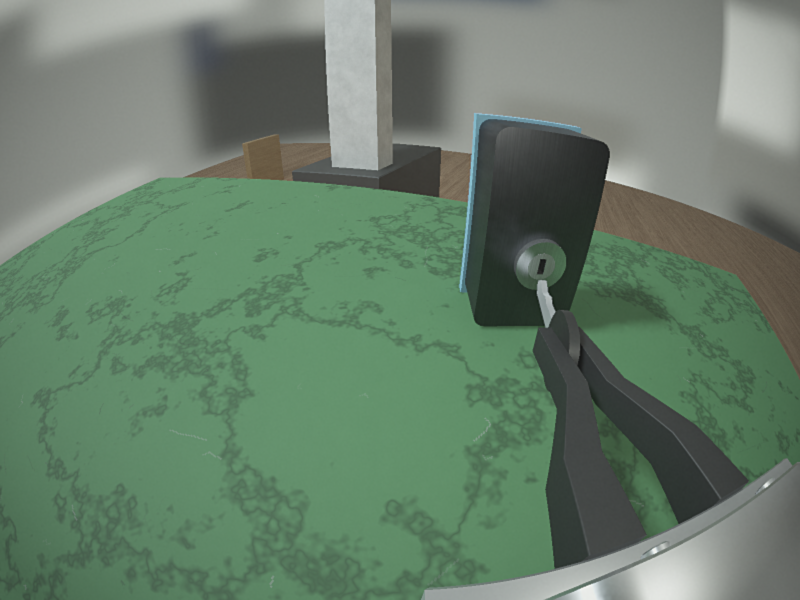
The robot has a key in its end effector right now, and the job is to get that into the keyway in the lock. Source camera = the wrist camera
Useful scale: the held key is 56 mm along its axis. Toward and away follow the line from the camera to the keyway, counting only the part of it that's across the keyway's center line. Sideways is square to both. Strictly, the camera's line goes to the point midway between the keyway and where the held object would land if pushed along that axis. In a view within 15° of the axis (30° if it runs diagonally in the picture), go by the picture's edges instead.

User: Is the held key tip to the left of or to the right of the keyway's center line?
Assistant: Left

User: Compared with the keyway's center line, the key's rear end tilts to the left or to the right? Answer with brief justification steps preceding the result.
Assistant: Tip at [540, 283]
30 mm back along its center line: [553, 327]
If it were straight, that would be at [565, 327]
The difference has a component of 10.0 px to the left
At about 2.69 px/mm, that's 10.0 / 2.69 = 3.7 mm
Its rear end leans asin(3.7 / 30) = 7° that way, so its tip points to the right
So: Left

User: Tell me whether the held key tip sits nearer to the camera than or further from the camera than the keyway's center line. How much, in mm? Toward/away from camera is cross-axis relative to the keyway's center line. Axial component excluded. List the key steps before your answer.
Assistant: Tip at [540, 283], keyway at [541, 266]
Gap along the axis ≈ 6.0 mm
Pushed straight in, it lands at [536, 275]
Its miss has a component of 4.9 px further from the camera
Scale that way ≈ 1.79 px/mm
Offset = 4.9 / 1.79 = 2.7 mm
So: Further, 2.7 mm
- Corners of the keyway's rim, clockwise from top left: [540, 258], [546, 259], [543, 274], [536, 274]
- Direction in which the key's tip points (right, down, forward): [0.20, -0.56, 0.80]
